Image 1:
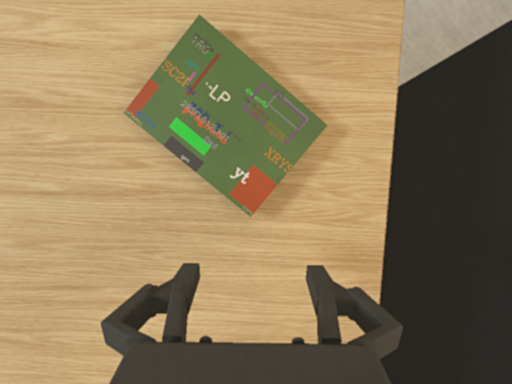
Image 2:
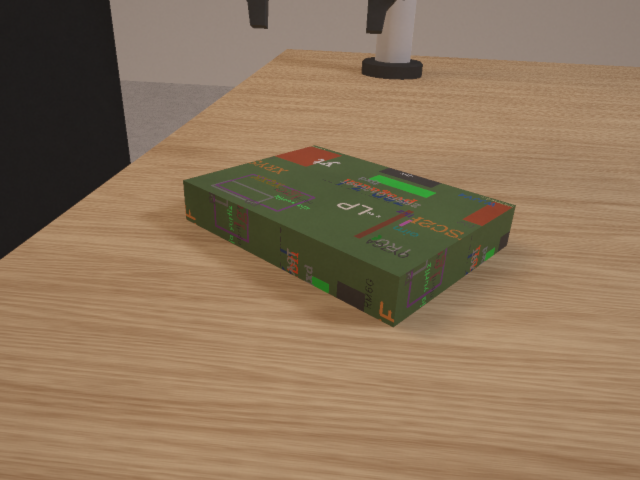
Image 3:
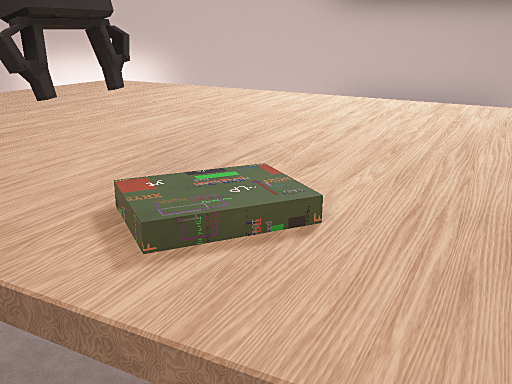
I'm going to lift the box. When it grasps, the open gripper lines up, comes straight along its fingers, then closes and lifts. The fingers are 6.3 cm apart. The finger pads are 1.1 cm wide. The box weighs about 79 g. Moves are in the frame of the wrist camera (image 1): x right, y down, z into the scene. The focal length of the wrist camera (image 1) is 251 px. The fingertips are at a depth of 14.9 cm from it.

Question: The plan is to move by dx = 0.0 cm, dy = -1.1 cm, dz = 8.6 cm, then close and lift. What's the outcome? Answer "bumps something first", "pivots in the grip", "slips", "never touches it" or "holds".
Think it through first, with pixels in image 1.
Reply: Open fingertips: (220, 230) and (287, 231)
Their height above the table: 0.5 cm
Way in: clear.
Between the pads: nothing. They close 1.2 cm to the side of it.
Answer: never touches it

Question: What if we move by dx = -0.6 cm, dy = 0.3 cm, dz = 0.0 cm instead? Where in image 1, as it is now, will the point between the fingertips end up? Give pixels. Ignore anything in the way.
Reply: (242, 277)

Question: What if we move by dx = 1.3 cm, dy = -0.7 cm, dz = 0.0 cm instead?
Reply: (275, 259)

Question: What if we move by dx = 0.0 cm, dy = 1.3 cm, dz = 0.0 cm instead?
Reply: (253, 294)

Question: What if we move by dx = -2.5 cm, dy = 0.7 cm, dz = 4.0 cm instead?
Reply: (220, 264)

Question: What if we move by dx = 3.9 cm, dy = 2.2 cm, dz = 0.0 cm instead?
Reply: (319, 309)

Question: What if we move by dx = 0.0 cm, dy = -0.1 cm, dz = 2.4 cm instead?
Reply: (253, 259)

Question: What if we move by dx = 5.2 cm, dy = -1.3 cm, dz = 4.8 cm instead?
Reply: (319, 235)

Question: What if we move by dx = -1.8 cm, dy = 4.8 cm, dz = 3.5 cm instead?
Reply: (228, 322)
